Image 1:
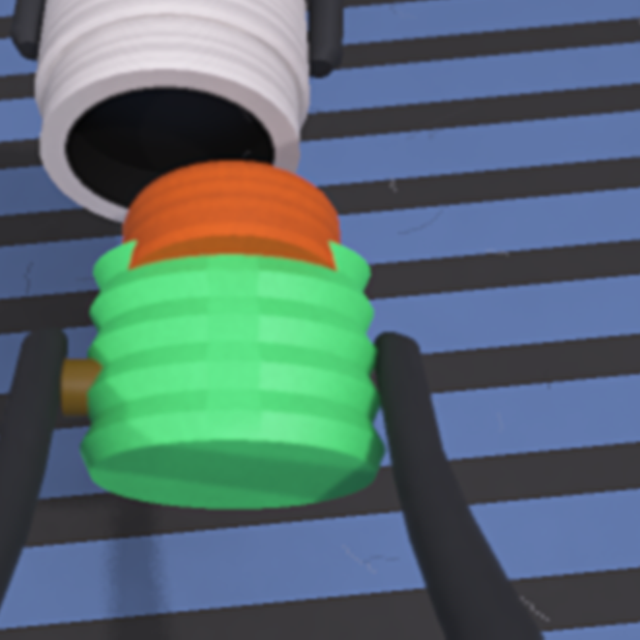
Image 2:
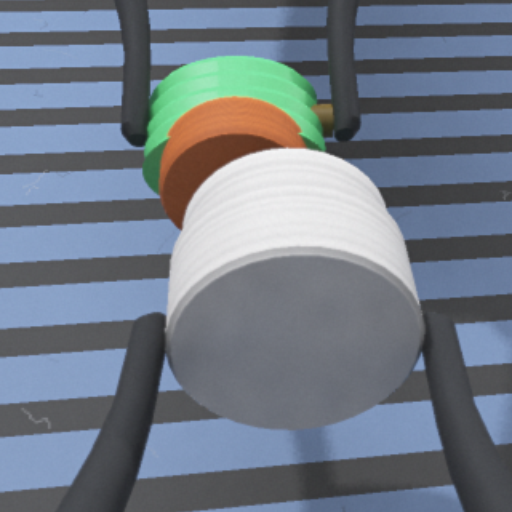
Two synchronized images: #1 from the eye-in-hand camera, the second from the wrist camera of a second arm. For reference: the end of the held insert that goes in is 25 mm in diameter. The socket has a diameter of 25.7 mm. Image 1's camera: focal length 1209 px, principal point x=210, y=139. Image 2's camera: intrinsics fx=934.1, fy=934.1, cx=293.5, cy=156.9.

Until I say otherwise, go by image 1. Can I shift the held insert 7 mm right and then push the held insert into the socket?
Not yet. That move goes the wrong way. Shift the held insert 7 mm left. Then guide it straight in.
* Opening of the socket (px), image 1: x=170, y=155
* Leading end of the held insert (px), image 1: x=231, y=223
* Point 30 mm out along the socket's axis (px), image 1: x=160, y=378
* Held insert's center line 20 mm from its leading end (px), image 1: x=232, y=379
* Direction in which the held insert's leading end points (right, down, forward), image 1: [0.01, -0.78, 0.62]
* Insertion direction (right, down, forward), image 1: [0.01, -0.78, 0.63]
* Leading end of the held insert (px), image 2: x=236, y=194
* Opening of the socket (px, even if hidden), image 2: x=286, y=233
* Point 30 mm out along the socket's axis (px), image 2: x=277, y=125
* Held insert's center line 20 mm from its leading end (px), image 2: x=234, y=127
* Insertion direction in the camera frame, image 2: [0.06, 0.58, -0.82]
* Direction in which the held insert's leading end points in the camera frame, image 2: [0.07, 0.57, -0.82]
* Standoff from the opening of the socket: 10 mm
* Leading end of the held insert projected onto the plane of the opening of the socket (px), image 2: x=237, y=234
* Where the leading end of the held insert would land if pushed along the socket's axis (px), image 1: x=231, y=155

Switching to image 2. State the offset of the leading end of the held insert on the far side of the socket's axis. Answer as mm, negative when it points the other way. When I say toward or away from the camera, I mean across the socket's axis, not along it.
0
